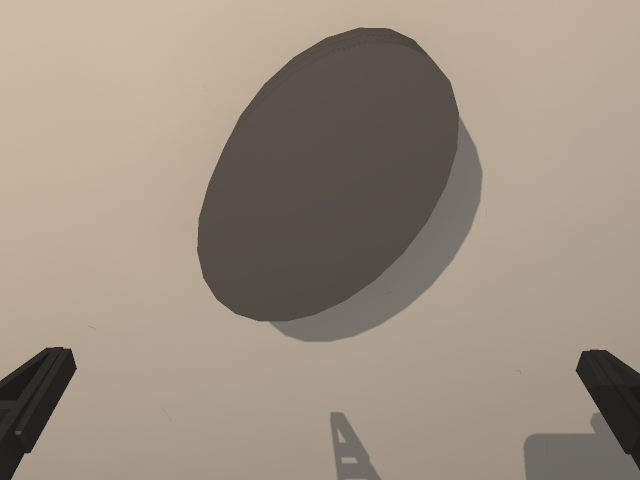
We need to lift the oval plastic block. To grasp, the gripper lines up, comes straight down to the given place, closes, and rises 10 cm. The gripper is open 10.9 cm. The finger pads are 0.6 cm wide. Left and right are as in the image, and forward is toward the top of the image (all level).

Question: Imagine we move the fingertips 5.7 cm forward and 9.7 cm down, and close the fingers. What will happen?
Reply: The fingers miss it, and close on air.
